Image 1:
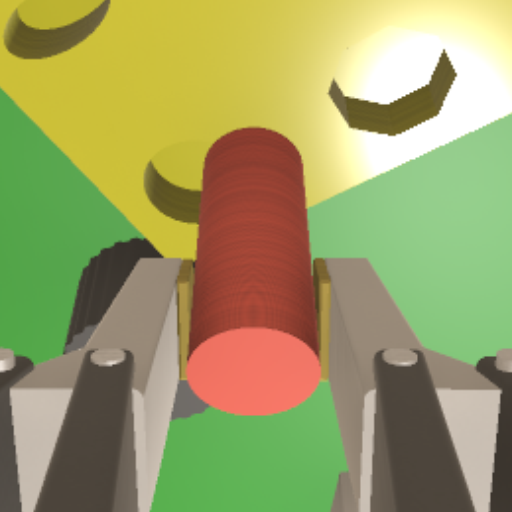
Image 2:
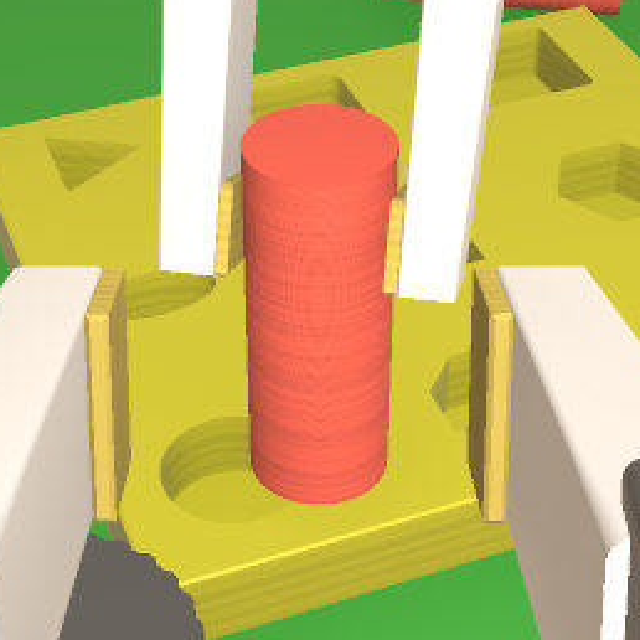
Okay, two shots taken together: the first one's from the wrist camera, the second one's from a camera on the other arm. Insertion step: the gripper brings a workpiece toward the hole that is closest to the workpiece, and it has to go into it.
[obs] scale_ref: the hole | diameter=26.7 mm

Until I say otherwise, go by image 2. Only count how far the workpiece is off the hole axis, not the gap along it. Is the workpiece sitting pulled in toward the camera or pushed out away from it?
Pushed out away from the camera, 2 mm.
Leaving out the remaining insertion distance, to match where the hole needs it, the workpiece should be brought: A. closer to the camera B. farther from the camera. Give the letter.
A
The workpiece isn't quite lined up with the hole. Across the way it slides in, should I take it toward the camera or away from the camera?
toward
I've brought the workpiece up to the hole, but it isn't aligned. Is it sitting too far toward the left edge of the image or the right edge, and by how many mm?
The right edge, 15 mm
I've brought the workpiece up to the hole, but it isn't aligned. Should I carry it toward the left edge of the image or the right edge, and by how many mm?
The left edge, 15 mm
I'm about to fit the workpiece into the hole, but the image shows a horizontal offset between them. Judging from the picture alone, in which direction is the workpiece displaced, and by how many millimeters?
Right, 15 mm.
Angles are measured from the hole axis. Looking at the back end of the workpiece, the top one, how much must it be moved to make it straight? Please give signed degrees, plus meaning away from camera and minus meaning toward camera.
-2.5°
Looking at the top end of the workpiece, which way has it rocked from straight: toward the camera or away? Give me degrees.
Away from the camera, 2.5°
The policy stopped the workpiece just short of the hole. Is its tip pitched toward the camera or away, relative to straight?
Its tip is pitched toward the camera.
